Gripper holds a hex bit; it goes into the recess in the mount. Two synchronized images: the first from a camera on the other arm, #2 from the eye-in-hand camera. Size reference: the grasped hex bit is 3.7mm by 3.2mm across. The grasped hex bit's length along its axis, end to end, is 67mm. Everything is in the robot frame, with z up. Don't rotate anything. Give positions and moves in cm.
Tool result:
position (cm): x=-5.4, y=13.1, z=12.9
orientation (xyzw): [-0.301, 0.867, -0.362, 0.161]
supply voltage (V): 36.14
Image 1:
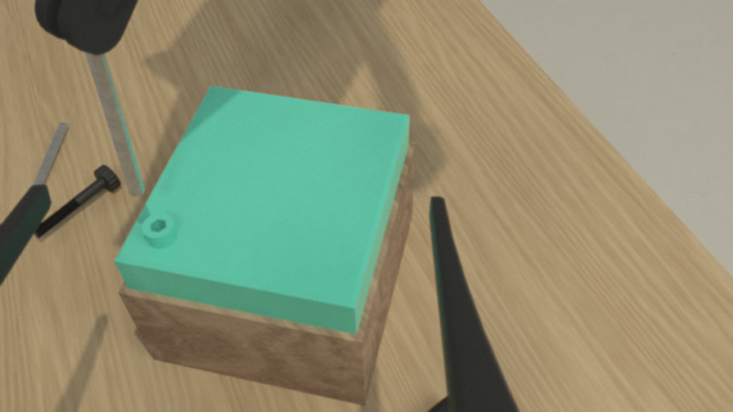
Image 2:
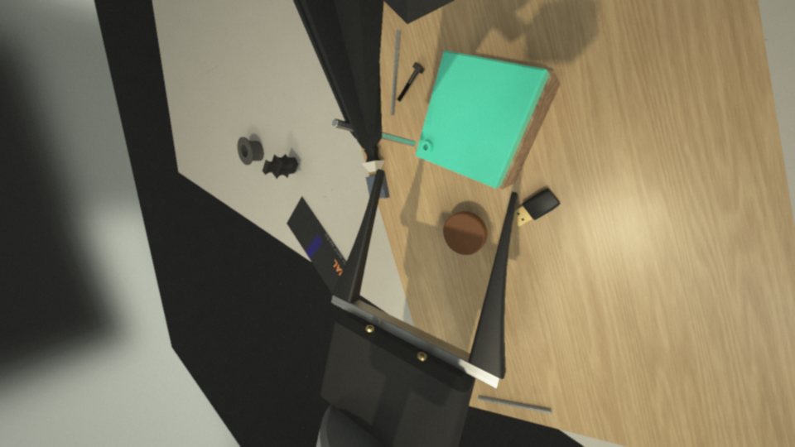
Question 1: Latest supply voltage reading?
36.14 V
